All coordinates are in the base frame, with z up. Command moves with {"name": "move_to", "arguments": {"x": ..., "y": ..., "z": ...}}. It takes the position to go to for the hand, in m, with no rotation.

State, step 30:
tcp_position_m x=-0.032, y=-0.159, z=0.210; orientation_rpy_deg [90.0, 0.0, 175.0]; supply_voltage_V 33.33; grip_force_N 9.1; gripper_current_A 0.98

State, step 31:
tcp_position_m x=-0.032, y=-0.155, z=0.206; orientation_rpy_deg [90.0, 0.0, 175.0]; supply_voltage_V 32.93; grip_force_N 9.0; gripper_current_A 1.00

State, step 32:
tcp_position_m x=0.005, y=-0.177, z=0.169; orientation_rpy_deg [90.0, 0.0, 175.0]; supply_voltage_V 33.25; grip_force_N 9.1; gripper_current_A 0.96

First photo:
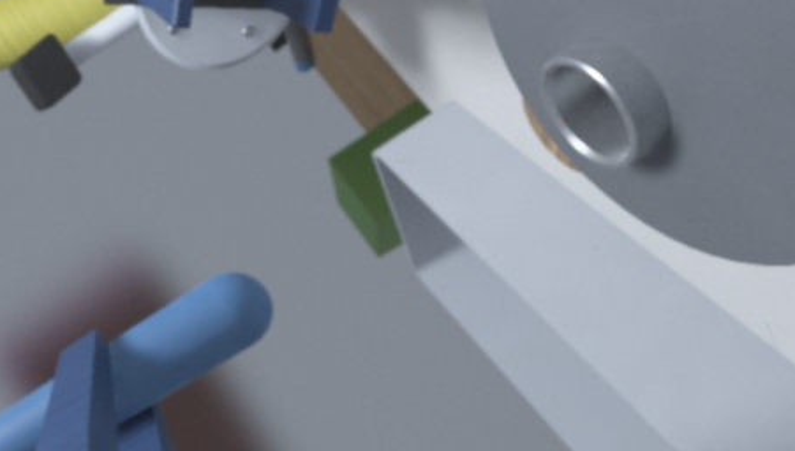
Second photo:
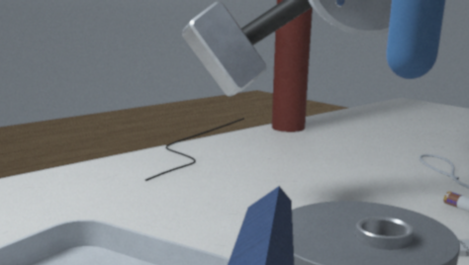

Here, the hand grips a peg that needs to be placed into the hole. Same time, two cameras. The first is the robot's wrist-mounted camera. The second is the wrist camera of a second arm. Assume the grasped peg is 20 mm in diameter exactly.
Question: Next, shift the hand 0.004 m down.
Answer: {"name": "move_to", "arguments": {"x": 0.005, "y": -0.177, "z": 0.165}}

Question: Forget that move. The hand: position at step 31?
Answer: x=-0.032, y=-0.155, z=0.206
